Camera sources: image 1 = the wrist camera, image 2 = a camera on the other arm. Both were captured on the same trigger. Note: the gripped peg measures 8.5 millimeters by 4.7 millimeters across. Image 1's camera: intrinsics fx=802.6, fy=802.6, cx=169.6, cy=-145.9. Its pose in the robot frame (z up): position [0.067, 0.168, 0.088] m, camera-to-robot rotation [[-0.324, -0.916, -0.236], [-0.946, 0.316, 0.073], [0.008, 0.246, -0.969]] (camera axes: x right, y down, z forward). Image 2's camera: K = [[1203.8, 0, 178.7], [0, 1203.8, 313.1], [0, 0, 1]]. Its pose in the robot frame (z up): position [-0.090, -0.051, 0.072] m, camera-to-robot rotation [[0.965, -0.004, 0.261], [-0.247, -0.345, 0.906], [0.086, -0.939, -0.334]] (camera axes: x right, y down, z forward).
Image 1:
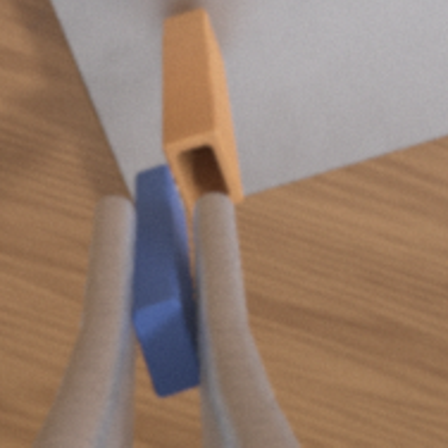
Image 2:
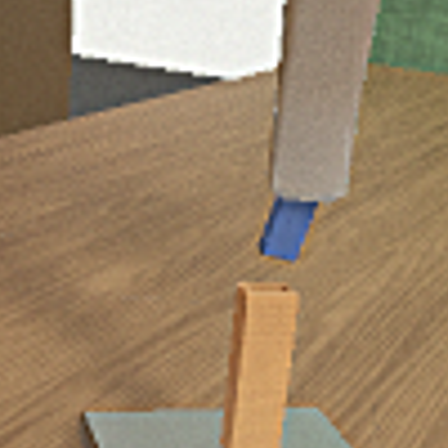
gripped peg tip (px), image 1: [160, 198]
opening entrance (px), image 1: [203, 175]
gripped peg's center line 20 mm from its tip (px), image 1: [164, 280]
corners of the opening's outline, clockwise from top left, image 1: [173, 153], [211, 142], [232, 197], [195, 208]
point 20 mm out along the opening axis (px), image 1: [211, 285]
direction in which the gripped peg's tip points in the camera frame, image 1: [-0.03, -0.01, 1.00]
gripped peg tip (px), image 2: [276, 254]
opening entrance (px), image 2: [268, 288]
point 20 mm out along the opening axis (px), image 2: [278, 200]
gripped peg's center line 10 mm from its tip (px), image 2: [291, 213]
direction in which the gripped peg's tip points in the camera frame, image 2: [-0.32, 0.88, 0.36]
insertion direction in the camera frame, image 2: [-0.09, 0.94, 0.33]
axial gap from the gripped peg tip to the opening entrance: 6.1 mm
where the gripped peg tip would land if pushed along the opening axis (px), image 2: [273, 280]
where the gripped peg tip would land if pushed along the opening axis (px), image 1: [160, 168]

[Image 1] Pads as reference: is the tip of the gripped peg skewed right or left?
left

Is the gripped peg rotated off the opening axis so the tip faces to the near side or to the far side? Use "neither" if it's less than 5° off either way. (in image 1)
far side

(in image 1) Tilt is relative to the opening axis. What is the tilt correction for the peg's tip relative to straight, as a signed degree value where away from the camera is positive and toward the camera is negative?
-14°

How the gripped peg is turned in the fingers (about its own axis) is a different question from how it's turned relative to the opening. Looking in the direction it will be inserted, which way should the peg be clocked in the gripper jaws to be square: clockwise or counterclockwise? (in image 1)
Clockwise

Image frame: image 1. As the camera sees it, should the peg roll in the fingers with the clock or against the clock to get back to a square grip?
with the clock

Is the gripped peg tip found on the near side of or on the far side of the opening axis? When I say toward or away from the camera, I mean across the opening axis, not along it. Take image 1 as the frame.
near side

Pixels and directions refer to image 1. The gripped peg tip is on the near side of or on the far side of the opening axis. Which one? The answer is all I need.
near side

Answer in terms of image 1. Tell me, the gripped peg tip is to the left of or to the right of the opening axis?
left

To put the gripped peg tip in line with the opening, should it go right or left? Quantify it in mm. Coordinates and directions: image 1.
right, 5.9 mm

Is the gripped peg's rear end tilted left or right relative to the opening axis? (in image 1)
right

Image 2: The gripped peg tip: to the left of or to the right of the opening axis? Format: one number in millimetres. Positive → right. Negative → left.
+0.9
